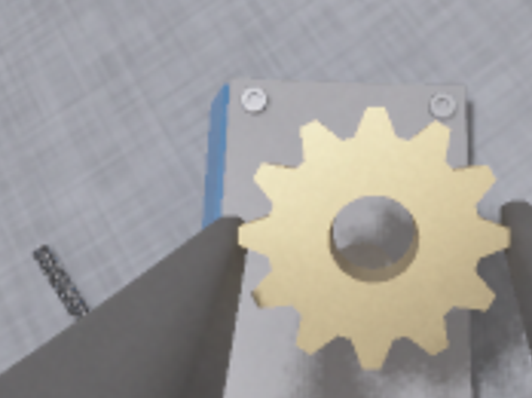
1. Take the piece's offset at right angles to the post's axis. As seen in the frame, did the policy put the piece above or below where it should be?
Above
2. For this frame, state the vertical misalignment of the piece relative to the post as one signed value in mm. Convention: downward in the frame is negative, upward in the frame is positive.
+4.4 mm
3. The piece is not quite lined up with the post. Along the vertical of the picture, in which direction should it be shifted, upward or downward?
Downward
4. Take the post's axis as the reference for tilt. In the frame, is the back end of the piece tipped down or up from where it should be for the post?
down
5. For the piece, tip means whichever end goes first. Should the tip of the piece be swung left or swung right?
It should be swung left.
